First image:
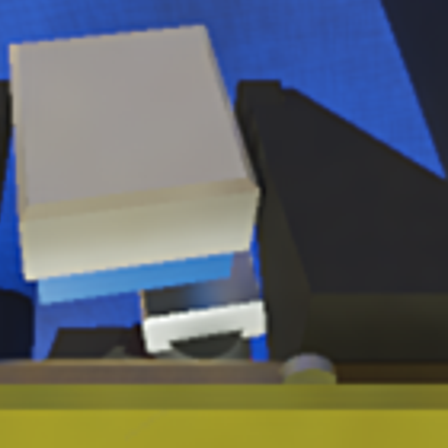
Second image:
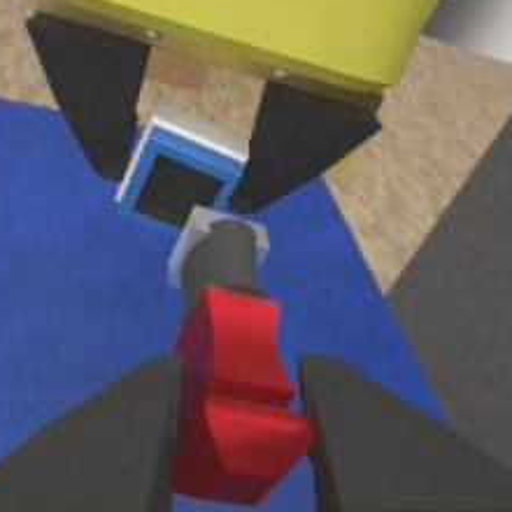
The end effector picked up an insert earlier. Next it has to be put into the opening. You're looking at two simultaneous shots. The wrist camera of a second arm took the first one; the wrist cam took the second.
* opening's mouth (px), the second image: [177, 195]
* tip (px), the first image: [193, 256]
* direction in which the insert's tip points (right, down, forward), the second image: [-0.09, -0.62, 0.78]
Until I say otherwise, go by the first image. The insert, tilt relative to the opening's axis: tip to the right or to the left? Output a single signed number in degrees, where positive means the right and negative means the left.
-6
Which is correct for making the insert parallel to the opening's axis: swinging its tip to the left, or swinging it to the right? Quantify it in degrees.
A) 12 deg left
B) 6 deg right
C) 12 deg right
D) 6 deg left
B
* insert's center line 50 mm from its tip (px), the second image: [232, 402]
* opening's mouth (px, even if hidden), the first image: [122, 208]
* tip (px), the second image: [216, 241]
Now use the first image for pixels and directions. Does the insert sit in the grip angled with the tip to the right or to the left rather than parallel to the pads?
left
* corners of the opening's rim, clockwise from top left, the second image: [157, 152], [225, 181], [196, 235], [131, 210]
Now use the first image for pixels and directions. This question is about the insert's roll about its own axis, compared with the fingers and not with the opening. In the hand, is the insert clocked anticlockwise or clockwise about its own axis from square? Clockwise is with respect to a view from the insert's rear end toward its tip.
clockwise
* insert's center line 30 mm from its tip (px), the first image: [201, 334]
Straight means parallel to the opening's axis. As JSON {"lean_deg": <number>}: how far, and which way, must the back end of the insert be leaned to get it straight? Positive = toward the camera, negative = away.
{"lean_deg": 4}
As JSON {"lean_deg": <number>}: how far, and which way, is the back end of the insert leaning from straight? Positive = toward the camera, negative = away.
{"lean_deg": -4}
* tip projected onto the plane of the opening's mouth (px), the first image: [199, 201]
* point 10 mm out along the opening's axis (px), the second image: [174, 214]
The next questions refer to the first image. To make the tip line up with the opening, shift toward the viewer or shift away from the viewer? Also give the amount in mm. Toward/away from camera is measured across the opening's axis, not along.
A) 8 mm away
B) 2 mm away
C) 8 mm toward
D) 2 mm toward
D
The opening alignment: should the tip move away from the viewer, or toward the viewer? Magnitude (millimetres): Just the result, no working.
toward, 2 mm
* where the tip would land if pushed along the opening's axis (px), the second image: [217, 210]
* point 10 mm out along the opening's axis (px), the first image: [121, 244]
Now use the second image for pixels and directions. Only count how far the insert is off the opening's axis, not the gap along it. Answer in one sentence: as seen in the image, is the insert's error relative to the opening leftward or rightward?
Its error is rightward.
